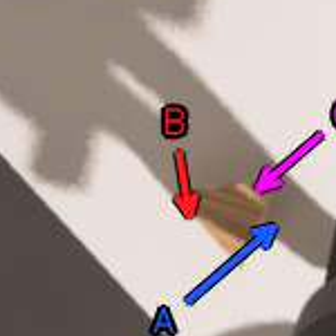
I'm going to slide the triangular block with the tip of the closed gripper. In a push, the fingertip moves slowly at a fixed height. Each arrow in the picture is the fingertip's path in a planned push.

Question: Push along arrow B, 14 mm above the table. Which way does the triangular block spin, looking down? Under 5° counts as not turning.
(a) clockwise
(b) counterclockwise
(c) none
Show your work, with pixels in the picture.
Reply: The push goes from (179, 153) to (189, 215).
In the picture, it goes mostly down.
The center of mass is at (233, 211).
The push's line passes left of the center of mass.
Pushing down, left of the center of mass, turns it counterclockwise.
Answer: b
